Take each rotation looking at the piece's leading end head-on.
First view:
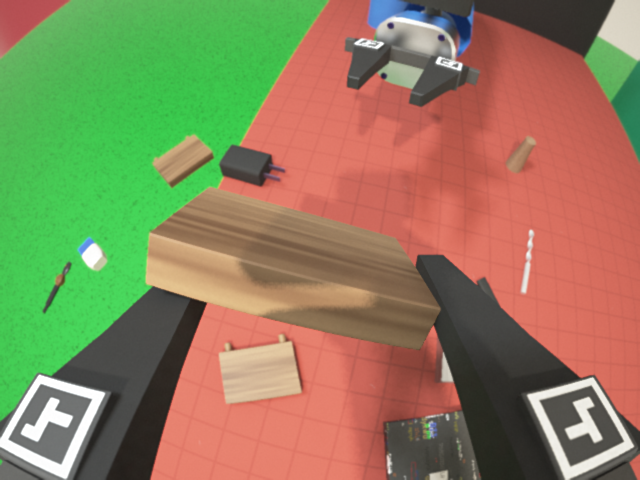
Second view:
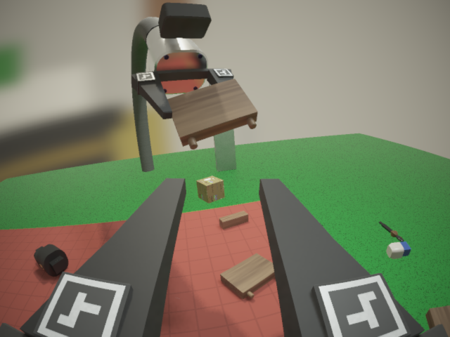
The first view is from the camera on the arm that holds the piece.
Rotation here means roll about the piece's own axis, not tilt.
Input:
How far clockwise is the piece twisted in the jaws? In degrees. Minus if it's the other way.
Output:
-16
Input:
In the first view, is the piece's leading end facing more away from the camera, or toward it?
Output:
away
